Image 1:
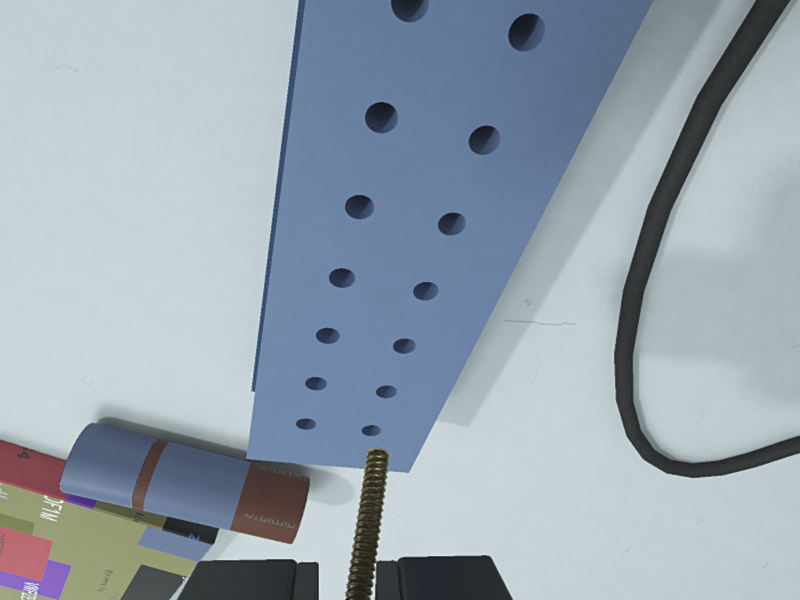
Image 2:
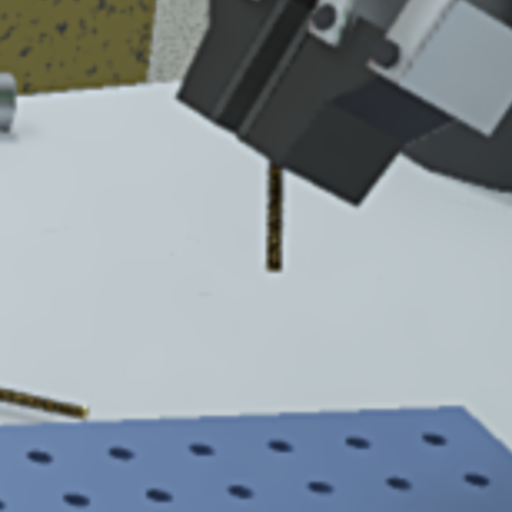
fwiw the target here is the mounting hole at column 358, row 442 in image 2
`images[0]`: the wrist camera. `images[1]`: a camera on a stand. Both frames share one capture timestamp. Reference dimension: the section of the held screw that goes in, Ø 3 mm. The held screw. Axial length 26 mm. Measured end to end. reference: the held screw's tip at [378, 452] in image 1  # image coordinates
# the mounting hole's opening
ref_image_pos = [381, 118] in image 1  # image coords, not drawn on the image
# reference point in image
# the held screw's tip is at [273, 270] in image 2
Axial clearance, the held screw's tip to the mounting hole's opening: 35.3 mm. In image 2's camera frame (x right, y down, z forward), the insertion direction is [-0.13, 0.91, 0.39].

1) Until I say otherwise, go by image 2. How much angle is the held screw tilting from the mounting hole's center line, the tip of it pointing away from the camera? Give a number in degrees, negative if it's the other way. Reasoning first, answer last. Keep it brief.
Tip at [273, 270]
10 mm back along its center line: [275, 212]
If it were straight, that would be at [284, 214]
The difference has a component of 1.1 px farther from the camera
At about 2.27 px/mm, that's 1.1 / 2.27 = 0.5 mm
Its back end leans asin(0.5 / 10) = 3° that way, so its tip points closer to the camera
So: -3
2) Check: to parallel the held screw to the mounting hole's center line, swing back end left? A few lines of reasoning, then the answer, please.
Tip at [273, 270]
10 mm back along its center line: [275, 212]
If it were straight, that would be at [284, 214]
The difference has a component of 10.2 px left
At about 6.22 px/mm, that's 10.2 / 6.22 = 1.6 mm
Its back end leans asin(1.6 / 10) = 9° that way, so its tip points right
So: no
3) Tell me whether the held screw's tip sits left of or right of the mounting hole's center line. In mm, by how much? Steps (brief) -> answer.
Tip at [273, 270], mounting hole at [358, 442]
Gap along the axis ≈ 35.3 mm
Pushed straight in, it lands at [235, 462]
Its miss has a component of 116.3 px left
Scale that way ≈ 6.0 px/mm
Offset = 116.3 / 6.0 = 19.4 mm
So: 19.4 mm left
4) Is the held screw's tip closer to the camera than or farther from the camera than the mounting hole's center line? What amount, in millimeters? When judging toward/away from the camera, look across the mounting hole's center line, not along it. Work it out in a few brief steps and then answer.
Image 2: tip at [273, 270], mounting hole at [358, 442]
Image 1: tip at [378, 452], mounting hole at [381, 118]
Let g be the gap along the axis, d the offset away from image 2's camera, and s the offset to the right in image 2
s ≈ -19.4 mm
In image 2 it looks 24.5 mm out along the axis: 0.91 g + 0.42 d + 0.01 s = 24.5
In image 1 it looks 39.1 mm out along the axis: 0.44 g - 0.66 d - 0.6 s = 39.1
Solving: g = 35.4 mm, d = -18.0 mm
So: 18.0 mm closer
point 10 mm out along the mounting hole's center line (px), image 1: [383, 155]
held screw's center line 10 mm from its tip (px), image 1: [367, 535]
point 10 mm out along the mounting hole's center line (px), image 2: [369, 390]
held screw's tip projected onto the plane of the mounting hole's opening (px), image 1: [374, 265]
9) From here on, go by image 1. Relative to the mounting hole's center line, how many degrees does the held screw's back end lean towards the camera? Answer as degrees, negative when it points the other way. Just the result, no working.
-5
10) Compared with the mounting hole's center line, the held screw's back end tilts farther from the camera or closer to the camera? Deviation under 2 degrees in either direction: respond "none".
farther
